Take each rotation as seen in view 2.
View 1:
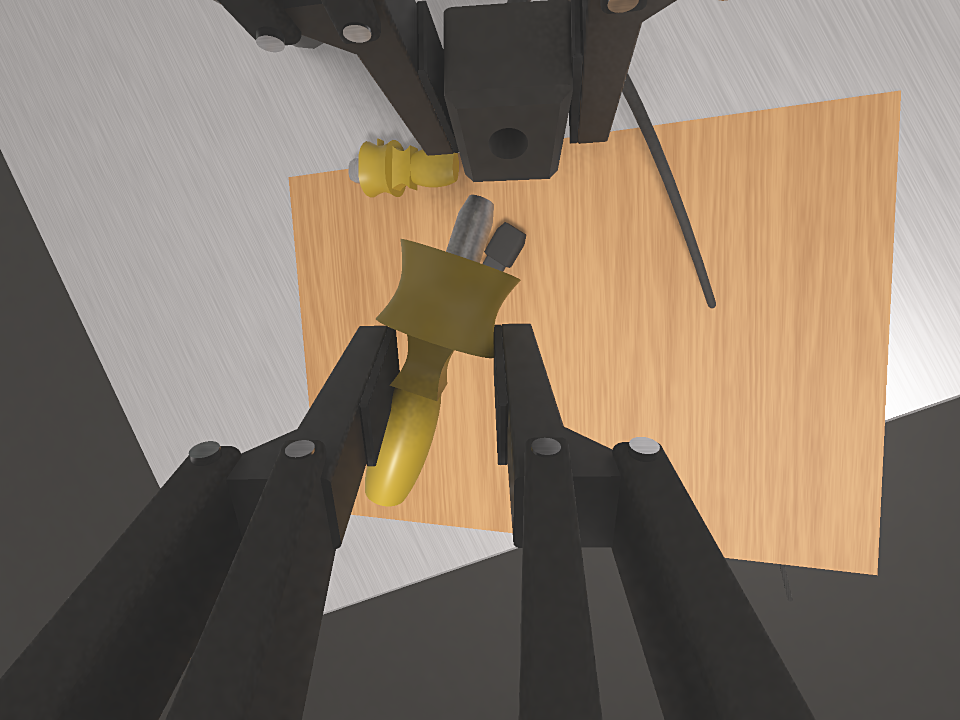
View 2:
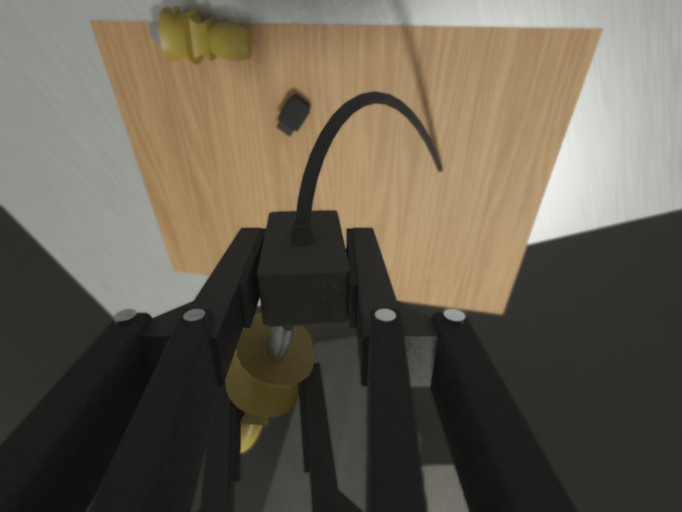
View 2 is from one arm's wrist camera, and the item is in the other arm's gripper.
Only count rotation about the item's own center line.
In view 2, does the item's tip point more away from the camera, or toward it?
toward
